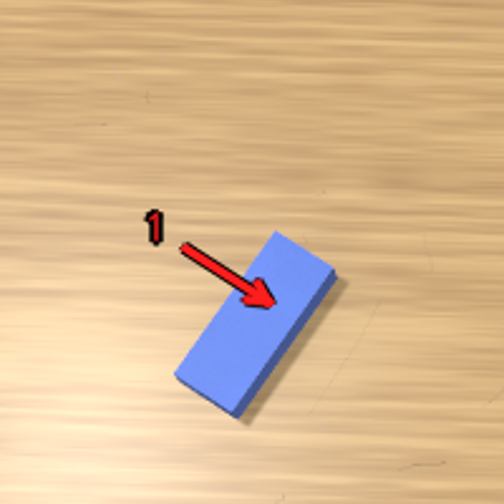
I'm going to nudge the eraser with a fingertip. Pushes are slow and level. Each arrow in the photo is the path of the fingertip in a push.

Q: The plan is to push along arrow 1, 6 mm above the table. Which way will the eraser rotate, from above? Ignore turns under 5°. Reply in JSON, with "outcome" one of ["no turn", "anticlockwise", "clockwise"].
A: {"outcome": "clockwise"}
